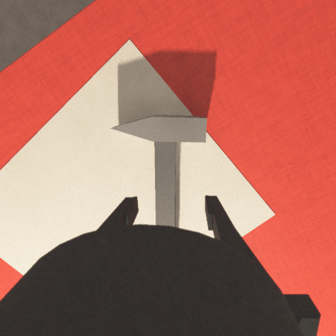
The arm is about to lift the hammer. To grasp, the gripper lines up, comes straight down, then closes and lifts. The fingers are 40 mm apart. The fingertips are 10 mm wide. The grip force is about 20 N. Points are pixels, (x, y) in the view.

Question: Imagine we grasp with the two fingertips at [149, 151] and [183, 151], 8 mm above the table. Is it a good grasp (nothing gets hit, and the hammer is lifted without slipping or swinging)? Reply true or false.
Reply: true
